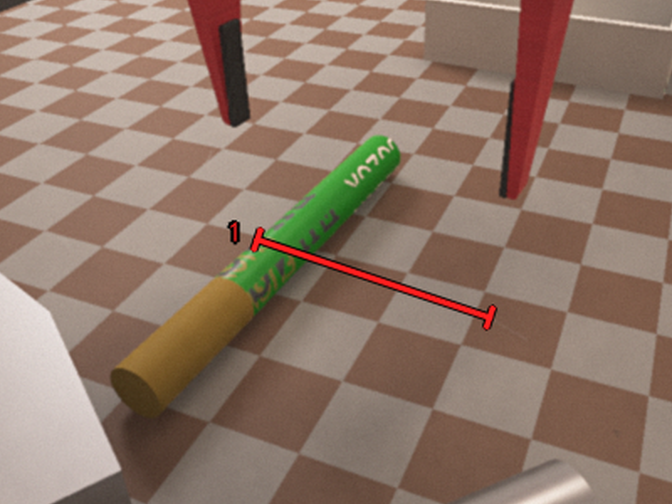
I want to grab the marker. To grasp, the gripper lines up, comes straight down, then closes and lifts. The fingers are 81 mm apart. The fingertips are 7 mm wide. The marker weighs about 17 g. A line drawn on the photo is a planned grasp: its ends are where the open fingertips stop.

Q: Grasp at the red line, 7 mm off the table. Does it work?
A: Yes.
